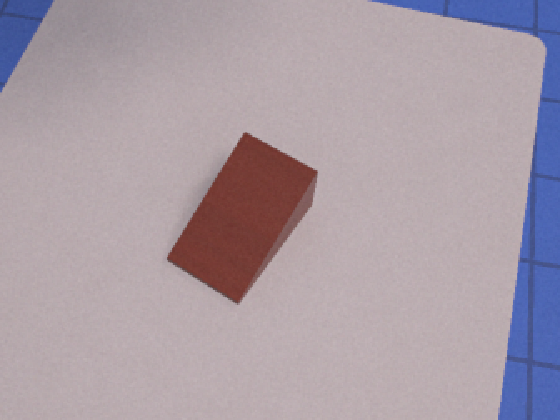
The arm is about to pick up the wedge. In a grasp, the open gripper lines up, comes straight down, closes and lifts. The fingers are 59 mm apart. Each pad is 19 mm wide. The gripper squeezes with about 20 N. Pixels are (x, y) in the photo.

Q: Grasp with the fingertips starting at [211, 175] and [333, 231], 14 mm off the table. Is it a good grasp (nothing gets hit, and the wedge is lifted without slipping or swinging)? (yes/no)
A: yes
